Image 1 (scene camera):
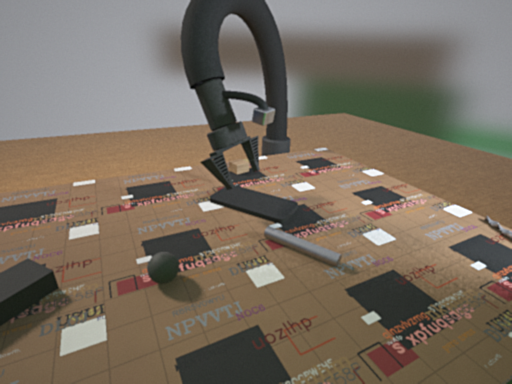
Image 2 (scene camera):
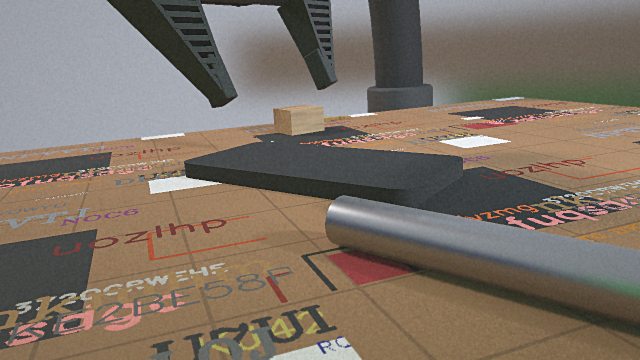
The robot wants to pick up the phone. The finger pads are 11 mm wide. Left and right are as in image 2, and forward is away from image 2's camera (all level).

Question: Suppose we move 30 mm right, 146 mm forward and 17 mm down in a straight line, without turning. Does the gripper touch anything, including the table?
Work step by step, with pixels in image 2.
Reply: Path of the gripper's tip: [283, 92] to [329, 96]
Height above the table: 49 mm to 32 mm
Nothing is in the way.
Answer: No
